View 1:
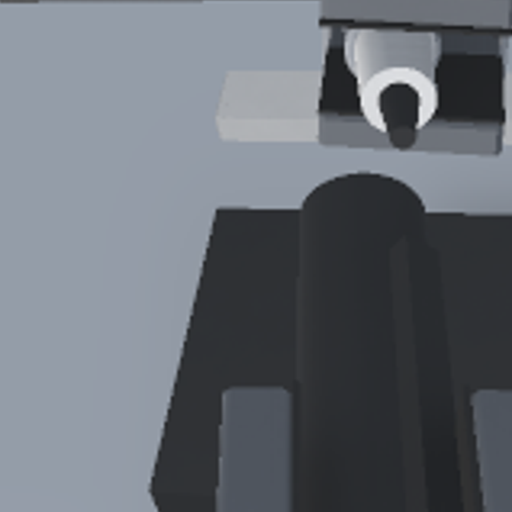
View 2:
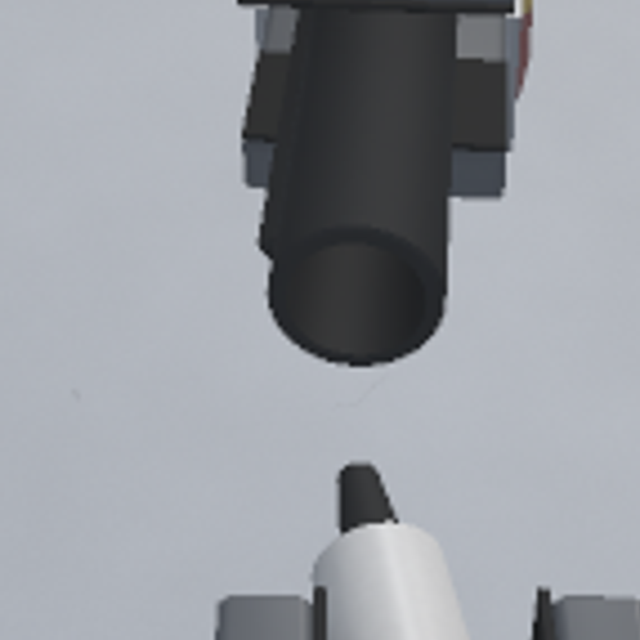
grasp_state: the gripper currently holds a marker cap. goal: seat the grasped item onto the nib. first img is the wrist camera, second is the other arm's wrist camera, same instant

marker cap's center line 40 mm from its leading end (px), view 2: [385, 14]
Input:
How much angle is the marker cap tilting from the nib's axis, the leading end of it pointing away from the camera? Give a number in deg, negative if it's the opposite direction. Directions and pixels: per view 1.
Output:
-12
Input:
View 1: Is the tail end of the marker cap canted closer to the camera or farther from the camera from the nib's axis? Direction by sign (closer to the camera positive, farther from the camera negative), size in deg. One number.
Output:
-12
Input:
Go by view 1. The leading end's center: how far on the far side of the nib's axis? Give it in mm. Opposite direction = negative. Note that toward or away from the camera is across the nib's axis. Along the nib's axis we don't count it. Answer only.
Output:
+1.2
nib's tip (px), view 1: [403, 138]
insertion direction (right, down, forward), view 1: [0.01, -0.46, 0.89]
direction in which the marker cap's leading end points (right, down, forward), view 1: [0.01, -0.64, 0.77]
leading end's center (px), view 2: [356, 300]
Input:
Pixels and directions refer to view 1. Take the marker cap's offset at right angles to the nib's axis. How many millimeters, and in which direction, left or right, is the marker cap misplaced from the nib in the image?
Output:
4.9 mm, left
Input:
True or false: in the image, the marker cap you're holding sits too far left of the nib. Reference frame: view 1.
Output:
True
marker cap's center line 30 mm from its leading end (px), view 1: [374, 473]
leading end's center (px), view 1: [362, 216]
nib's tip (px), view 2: [357, 477]
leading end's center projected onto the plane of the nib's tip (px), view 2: [385, 422]
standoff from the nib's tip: 12.7 mm
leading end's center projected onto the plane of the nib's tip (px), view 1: [358, 151]
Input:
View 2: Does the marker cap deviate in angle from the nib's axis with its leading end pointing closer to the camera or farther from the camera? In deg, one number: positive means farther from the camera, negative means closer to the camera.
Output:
-3
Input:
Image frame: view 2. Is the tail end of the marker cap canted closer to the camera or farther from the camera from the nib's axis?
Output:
farther
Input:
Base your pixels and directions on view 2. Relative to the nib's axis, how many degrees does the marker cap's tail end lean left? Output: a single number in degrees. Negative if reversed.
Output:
-12
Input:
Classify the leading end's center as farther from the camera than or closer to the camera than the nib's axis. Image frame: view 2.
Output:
closer
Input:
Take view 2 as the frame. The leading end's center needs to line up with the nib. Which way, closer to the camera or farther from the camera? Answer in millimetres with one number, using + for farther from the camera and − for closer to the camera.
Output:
+4.4
